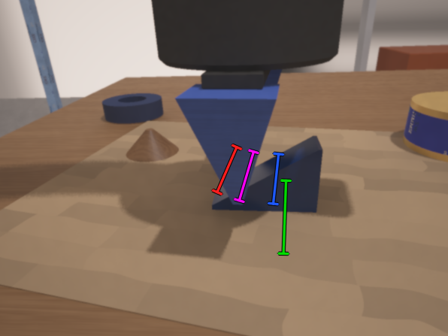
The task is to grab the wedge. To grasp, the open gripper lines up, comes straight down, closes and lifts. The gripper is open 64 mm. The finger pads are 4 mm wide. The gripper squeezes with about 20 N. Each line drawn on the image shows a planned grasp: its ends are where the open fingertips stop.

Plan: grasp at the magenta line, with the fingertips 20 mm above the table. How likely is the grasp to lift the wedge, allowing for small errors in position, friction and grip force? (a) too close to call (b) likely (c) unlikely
c
